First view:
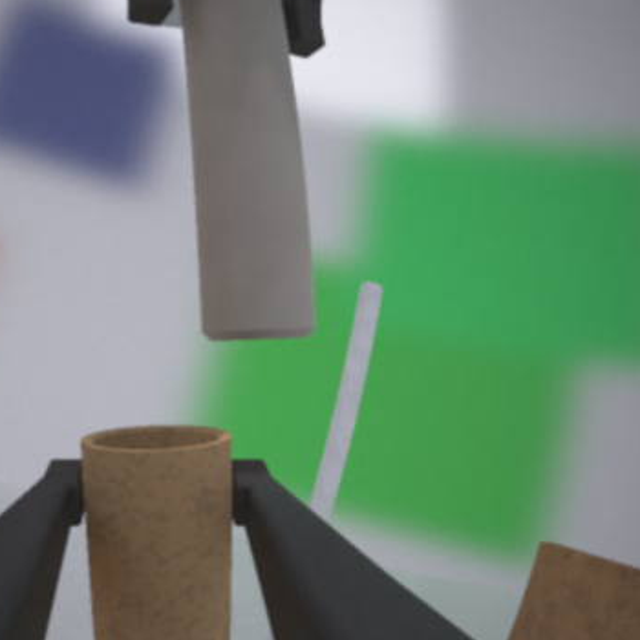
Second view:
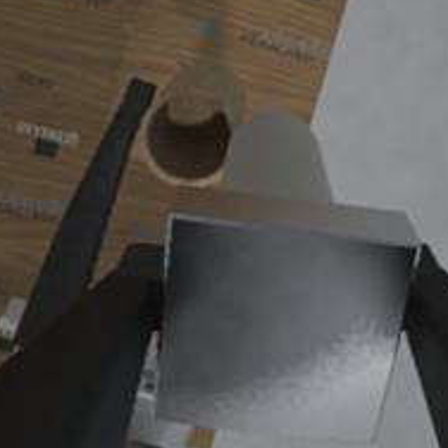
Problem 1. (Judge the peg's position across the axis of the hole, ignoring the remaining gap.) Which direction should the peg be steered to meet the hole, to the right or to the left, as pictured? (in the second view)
It should be steered to the left.
